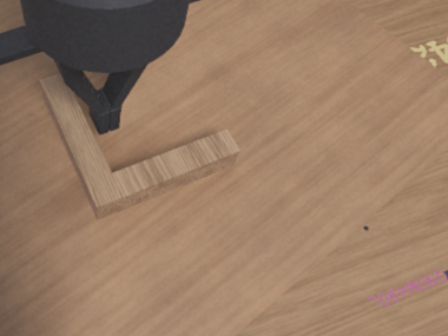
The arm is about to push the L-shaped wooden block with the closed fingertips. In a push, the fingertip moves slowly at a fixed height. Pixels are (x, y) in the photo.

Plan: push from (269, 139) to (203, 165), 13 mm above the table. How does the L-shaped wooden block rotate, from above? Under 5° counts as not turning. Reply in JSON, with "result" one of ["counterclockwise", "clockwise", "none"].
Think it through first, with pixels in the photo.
In the photo, it goes mostly left.
The center of mass is at (121, 154).
The push's line passes below the center of mass.
Pushing left, below the center of mass, turns it clockwise.
Answer: {"result": "clockwise"}
